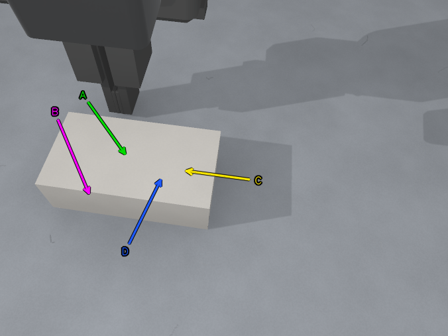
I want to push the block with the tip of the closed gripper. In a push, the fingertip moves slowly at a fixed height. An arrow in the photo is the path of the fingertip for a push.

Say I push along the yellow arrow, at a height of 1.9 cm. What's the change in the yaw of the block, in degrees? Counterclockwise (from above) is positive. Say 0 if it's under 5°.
0
